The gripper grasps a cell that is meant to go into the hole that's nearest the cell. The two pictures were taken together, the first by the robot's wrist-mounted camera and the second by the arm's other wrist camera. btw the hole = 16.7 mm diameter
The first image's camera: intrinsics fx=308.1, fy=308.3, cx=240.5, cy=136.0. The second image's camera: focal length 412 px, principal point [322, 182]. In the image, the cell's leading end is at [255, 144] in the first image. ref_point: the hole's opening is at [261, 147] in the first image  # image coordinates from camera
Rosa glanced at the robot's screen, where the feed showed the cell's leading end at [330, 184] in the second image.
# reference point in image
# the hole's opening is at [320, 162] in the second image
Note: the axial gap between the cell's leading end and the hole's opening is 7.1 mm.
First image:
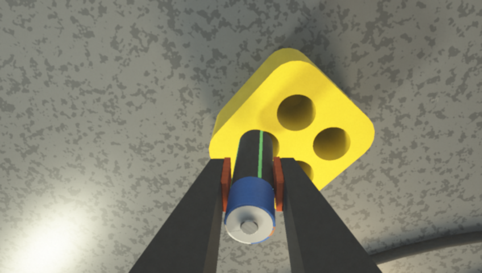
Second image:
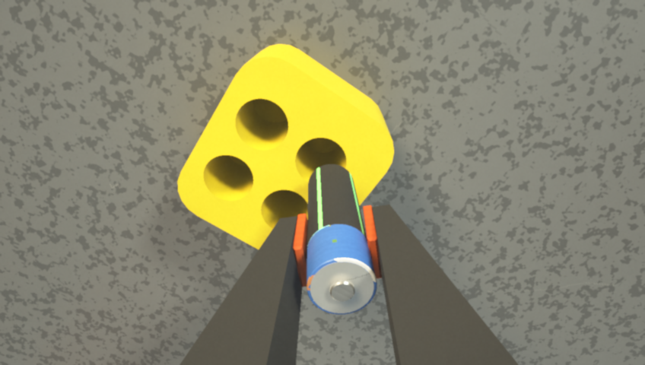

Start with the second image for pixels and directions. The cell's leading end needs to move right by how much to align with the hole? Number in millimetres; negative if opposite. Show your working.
Tip at [330, 184], hole at [320, 162]
Gap along the axis ≈ 7.1 mm
Pushed straight in, it lands at [331, 175]
Its miss has a component of 10.8 px right
Scale that way ≈ 3.07 px/mm
Offset = 10.8 / 3.07 = 3.5 mm
Answer: -3.5

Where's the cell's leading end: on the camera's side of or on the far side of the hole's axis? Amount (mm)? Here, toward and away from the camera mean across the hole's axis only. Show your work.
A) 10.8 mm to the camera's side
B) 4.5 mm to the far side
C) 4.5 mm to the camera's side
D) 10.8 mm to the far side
The second image: tip at [330, 184], hole at [320, 162]
The first image: tip at [255, 144], hole at [261, 147]
Let g be the gap along the axis, d the offset away from the second image's camera, and s the offset to the right in the second image
s ≈ 3.5 mm
In the second image it looks 6.8 mm out along the axis: 0.38 g + 0.93 d - 0.03 s = 6.8
In the first image it looks -1.5 mm out along the axis: 0.45 g - 0.86 d - 0.23 s = -1.5
Solving: g = 7.1 mm, d = 4.5 mm
Answer: B

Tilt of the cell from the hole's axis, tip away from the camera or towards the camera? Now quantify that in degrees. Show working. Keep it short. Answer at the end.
If it were straight, the cell would be seen about 25° from end-on
It's seen about 25° from end-on
Its back end leans 25 - 25 = 0°
Answer: 0°
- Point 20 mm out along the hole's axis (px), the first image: [262, 171]
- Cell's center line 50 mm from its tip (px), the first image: [249, 224]
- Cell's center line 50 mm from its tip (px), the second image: [342, 288]
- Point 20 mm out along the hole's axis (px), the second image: [318, 188]
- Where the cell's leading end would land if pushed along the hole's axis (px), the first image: [255, 137]
